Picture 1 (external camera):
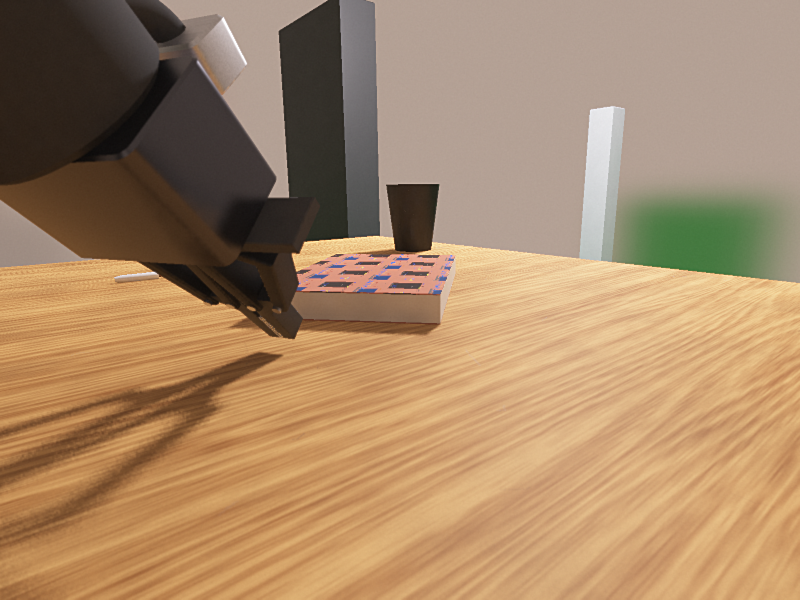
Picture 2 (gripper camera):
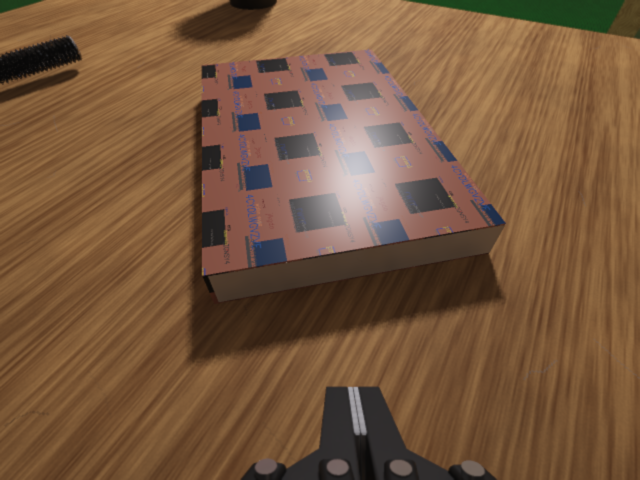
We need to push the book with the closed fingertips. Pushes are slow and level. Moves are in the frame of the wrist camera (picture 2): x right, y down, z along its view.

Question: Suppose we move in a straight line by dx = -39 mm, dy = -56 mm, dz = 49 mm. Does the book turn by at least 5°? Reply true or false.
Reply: true

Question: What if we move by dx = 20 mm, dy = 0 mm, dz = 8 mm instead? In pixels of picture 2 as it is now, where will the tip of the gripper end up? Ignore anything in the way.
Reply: (407, 396)
